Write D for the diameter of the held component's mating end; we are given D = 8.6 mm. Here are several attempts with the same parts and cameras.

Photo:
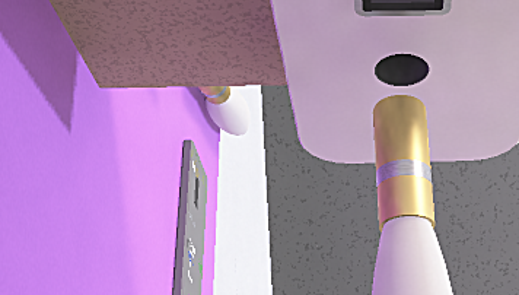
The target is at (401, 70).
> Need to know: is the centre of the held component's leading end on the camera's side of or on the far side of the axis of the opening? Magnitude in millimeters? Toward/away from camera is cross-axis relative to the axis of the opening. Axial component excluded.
camera's side, 4.0 mm

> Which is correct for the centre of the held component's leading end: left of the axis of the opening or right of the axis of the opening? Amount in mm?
left, 0.7 mm

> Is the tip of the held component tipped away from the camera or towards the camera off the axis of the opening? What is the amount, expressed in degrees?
0°

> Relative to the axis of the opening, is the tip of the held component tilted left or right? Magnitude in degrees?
left, 1°
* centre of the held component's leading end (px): (399, 109)

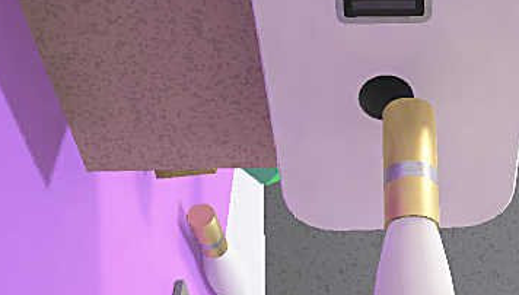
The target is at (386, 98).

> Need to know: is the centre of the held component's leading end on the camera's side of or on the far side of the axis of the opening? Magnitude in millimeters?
camera's side, 1.3 mm

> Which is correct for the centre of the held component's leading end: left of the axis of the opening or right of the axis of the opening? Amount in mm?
right, 3.6 mm

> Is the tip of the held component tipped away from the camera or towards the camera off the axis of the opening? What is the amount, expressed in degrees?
towards, 18°

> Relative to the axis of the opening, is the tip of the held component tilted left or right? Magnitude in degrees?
right, 2°
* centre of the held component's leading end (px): (408, 112)

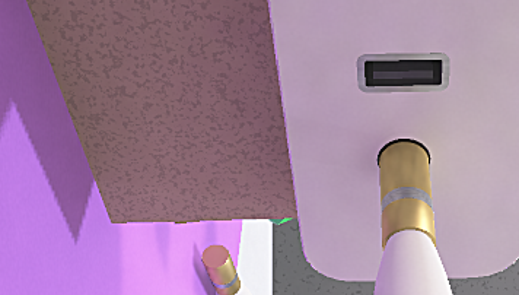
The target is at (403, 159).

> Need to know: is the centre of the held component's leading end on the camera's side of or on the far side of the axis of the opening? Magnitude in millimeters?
0.0 mm

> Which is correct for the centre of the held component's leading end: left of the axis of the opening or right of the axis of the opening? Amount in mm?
0.0 mm

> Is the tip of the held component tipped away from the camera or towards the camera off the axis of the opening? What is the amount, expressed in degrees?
0°

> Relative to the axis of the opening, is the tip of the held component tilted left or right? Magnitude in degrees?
0°
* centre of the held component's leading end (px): (403, 160)

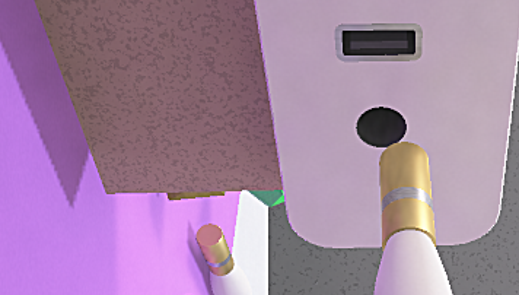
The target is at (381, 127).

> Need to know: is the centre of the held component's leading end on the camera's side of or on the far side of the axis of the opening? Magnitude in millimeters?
camera's side, 1.6 mm

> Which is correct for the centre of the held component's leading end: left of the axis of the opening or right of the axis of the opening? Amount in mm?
right, 3.8 mm

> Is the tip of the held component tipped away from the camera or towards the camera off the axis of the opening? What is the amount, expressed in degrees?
0°

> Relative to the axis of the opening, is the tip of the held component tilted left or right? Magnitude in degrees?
0°
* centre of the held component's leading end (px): (403, 160)

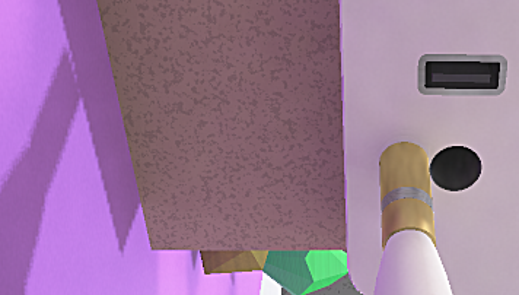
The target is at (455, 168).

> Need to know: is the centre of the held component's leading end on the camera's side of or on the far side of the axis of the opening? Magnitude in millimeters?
camera's side, 3.5 mm

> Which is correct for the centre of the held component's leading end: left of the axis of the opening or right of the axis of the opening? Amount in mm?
left, 8.9 mm

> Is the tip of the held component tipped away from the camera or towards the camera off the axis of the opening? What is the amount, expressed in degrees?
towards, 10°

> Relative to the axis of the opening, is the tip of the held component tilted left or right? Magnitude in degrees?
right, 1°
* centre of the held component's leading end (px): (403, 160)

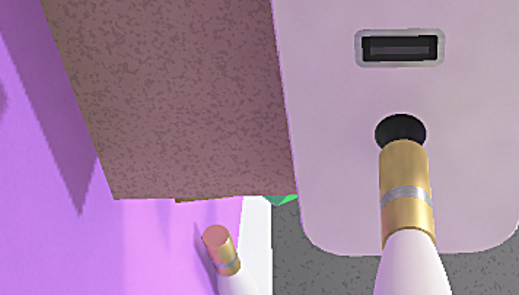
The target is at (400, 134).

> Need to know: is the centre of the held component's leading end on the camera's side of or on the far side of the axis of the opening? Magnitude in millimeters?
0.0 mm

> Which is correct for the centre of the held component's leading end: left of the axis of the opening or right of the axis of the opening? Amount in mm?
right, 0.2 mm

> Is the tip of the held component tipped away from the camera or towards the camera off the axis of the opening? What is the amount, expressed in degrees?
0°

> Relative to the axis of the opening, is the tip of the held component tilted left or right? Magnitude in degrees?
0°
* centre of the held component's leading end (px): (402, 157)
